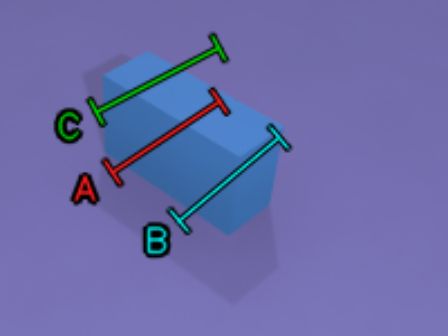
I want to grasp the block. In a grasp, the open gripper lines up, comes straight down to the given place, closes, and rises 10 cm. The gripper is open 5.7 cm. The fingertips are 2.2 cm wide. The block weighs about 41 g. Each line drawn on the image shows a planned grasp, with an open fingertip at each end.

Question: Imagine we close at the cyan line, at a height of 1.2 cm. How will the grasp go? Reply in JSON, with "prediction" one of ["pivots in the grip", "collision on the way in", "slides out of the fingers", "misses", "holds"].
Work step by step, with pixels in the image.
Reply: Open fingertips: (179, 220) and (279, 137)
Way in: clear.
The fingers overlap it by 2.2 cm from their tips.
Width at the pads: 2.2 cm
Once gripped, the pads press on it head-on.
Weight: about 41 g
Center of mass: (186, 140), 2.2 cm horizontally from the middle of where it's gripped
The pads can hold that.
Answer: {"prediction": "holds"}
